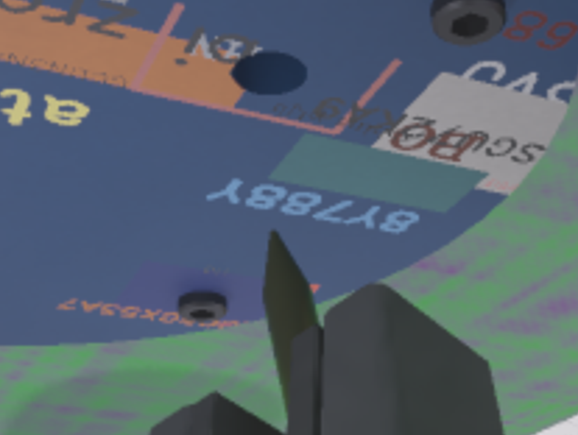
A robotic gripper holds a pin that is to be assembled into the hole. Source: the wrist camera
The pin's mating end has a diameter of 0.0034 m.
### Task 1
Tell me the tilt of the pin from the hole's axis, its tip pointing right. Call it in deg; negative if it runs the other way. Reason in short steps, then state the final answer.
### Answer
Tip at (273, 231)
10 mm back along its center line: (300, 355)
If it were straight, that would be at (278, 366)
The difference has a component of 22.7 px right
At about 15.21 px/mm, that's 22.7 / 15.21 = 1.5 mm
Its back end leans asin(1.5 / 10) = 9° that way, so its tip points left
Answer: -9

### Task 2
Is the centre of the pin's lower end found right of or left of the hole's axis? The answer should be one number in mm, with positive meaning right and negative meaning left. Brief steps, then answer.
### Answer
Tip at (273, 231), hole at (269, 74)
Gap along the axis ≈ 12.9 mm
Pushed straight in, it lands at (267, 75)
Its miss has a component of 2.0 px left
Scale that way ≈ 13.68 px/mm
Offset = 2.0 / 13.68 = 0.1 mm
Answer: -0.1

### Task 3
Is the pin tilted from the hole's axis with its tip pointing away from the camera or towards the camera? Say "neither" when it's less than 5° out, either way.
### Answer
Away

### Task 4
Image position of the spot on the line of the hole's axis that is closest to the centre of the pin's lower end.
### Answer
(275, 230)
